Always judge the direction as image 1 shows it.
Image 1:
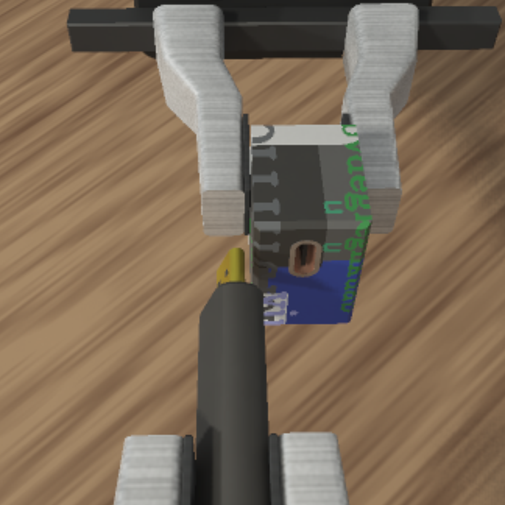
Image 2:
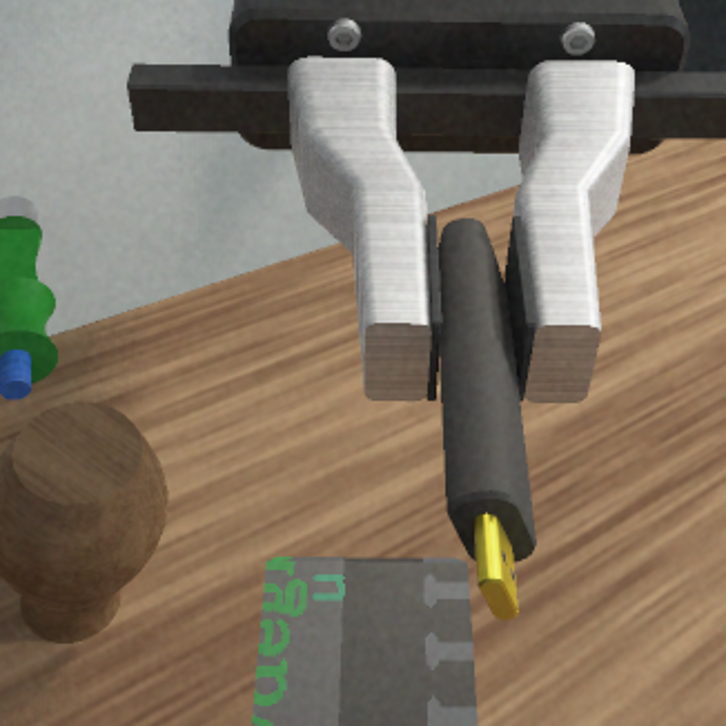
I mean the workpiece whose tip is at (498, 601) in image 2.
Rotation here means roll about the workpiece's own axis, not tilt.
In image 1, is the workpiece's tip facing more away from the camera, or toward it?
Away

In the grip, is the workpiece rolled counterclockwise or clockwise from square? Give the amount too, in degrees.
Clockwise, 19°
